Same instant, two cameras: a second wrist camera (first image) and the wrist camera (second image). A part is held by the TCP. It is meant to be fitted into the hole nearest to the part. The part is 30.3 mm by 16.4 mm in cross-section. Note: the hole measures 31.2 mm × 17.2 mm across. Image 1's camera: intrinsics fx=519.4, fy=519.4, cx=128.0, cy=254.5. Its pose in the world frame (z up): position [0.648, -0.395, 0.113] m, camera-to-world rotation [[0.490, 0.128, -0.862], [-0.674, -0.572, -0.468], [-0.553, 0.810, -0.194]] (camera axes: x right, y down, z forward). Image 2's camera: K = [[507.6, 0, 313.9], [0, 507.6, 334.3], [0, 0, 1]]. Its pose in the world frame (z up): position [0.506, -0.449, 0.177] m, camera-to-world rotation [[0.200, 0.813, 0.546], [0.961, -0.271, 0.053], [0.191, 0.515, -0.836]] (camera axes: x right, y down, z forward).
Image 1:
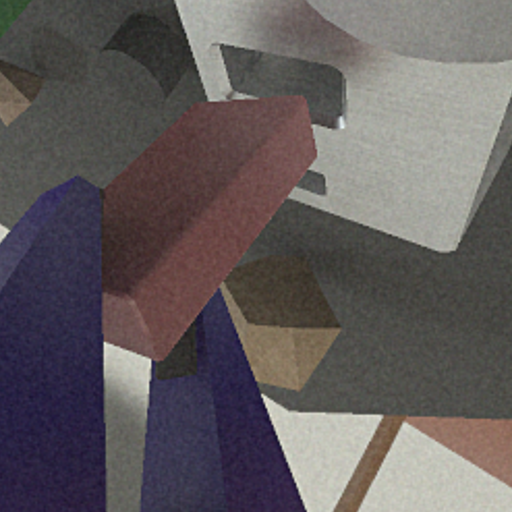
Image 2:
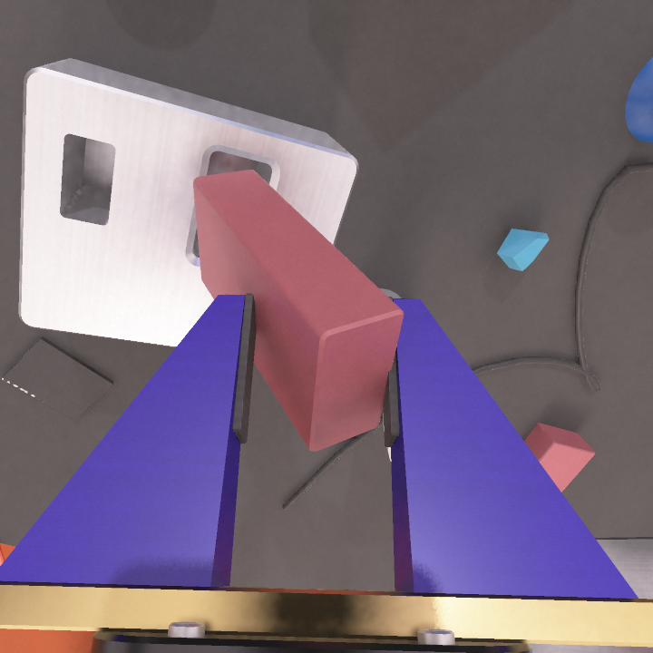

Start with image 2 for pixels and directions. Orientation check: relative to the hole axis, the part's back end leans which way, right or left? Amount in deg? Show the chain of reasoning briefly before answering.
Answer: Leading end at [227, 228]
50 mm back along its center line: [318, 342]
If it were straight, that would be at [240, 322]
The difference has a component of 76.9 px right
At about 5.32 px/mm, that's 76.9 / 5.32 = 14.5 mm
Its back end leans asin(14.5 / 50) = 17° that way, so its leading end points left
Answer: 17° right
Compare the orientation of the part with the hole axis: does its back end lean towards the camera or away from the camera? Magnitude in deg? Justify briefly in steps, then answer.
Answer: Leading end at [227, 228]
50 mm back along its center line: [318, 342]
If it were straight, that would be at [240, 322]
The difference has a component of 39.3 px away from the camera
At about 4.52 px/mm, that's 39.3 / 4.52 = 8.7 mm
Its back end leans asin(8.7 / 50) = 10° that way, so its leading end points towards the camera
Answer: 10° away
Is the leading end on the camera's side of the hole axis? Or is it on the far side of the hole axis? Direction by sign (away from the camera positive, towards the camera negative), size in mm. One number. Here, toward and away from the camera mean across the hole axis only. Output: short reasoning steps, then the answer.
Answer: Image 2: leading end at [227, 228], hole at [231, 214]
Image 1: leading end at [253, 129], hole at [275, 86]
Let g be the gap along the axis, d the offset away from image 2's camera, and s the offset to the right in image 2
s ≈ -1.8 mm
In image 2 it looks 3.3 mm out along the axis: 0.31 g + 0.95 d + 0.02 s = 3.3
In image 1 it looks 10.7 mm out along the axis: 0.83 g - 0.43 d - 0.36 s = 10.7
Solving: g = 11.9 mm, d = -0.4 mm
Answer: -0.4
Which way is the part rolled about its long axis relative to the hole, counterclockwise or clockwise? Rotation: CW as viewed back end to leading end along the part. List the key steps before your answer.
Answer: Across its leading end, its midline runs from [199, 233] to [253, 223]
Matched to the hole, that would run from [199, 225] to [253, 230]
So it's rolled about 16° counterclockwise
Answer: Counterclockwise
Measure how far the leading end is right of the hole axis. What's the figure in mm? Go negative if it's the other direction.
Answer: -1.8
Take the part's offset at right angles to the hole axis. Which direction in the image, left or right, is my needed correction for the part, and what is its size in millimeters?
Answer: Right, 1.8 mm
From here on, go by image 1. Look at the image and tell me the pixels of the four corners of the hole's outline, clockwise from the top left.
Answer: [213, 48], [337, 73], [339, 125], [228, 96]
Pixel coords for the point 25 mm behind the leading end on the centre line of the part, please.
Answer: [198, 189]
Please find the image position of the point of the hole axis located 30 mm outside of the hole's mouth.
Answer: [211, 183]
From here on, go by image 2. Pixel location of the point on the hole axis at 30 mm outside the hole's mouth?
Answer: [238, 255]
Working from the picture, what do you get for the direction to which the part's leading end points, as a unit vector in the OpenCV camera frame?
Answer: [-0.47, -0.59, 0.66]
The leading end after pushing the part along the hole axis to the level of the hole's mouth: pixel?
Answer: [225, 213]
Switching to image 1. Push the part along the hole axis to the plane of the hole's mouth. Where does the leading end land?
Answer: [277, 91]
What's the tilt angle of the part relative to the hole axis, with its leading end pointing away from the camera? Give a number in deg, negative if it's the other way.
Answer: 19
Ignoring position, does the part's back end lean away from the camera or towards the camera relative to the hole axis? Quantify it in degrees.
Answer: 19° towards
